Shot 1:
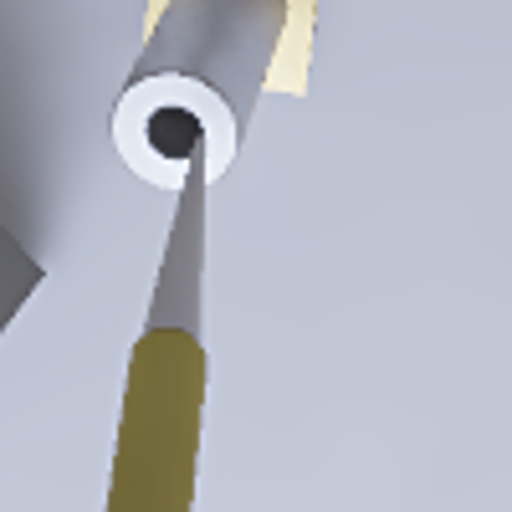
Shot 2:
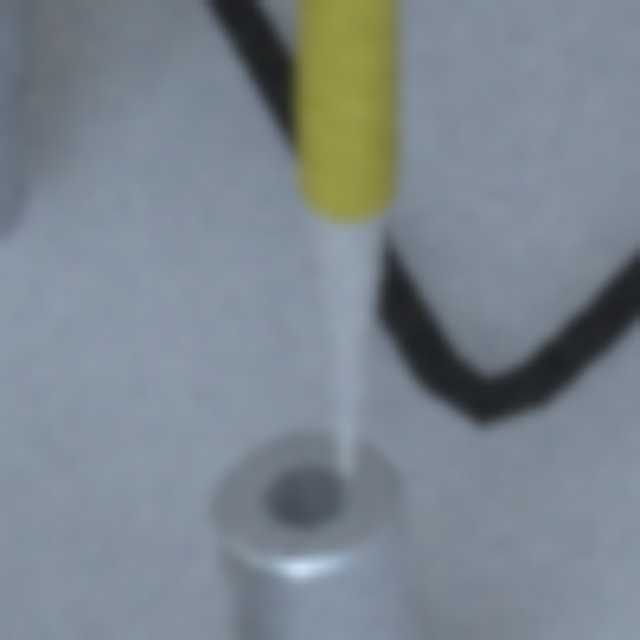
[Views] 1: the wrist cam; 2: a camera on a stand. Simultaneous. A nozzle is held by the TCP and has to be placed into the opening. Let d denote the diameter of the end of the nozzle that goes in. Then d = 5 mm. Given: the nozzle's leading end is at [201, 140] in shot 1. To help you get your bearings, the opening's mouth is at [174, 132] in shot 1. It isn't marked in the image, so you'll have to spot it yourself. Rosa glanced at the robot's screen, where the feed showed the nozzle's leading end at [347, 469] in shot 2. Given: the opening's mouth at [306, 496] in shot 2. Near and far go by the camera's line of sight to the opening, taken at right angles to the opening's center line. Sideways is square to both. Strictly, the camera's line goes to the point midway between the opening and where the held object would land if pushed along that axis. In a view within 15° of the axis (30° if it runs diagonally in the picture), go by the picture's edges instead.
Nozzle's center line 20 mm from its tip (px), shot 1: [180, 275]
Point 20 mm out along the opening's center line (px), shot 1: [129, 235]
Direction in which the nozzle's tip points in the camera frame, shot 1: [-0.08, -0.50, 0.86]
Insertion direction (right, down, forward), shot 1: [0.00, -0.37, 0.93]
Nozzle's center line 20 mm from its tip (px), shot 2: [348, 286]
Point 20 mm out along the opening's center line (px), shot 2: [277, 282]
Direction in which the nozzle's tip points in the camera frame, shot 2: [-0.09, 0.60, 0.79]
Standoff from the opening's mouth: 1.9 mm
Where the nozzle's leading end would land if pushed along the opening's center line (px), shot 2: [350, 489]
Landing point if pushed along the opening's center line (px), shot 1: [204, 131]
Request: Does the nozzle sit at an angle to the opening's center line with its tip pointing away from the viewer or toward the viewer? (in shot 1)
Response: Toward
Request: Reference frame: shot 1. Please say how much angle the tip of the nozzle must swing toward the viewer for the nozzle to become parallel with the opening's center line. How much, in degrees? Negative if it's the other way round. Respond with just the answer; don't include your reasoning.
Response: -5.8
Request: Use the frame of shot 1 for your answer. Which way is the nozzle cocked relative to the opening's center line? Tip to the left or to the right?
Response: Left
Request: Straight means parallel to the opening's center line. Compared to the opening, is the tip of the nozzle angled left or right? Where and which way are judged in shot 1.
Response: Left.
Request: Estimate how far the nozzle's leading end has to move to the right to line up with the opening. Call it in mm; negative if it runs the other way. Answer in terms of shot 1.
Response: -2.5
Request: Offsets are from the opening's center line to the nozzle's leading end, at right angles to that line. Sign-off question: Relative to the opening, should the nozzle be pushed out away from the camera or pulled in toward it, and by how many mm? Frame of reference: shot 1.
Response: Out away from the camera, 1.4 mm
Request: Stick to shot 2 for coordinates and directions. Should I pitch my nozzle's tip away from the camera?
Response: No.
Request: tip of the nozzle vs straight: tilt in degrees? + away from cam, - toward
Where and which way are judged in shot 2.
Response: +8.5°
